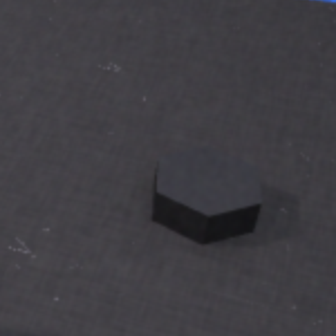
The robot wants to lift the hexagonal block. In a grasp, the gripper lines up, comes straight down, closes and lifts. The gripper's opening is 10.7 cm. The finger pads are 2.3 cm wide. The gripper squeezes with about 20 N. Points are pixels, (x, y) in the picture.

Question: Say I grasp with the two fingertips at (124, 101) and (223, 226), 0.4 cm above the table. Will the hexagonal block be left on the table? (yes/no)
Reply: yes
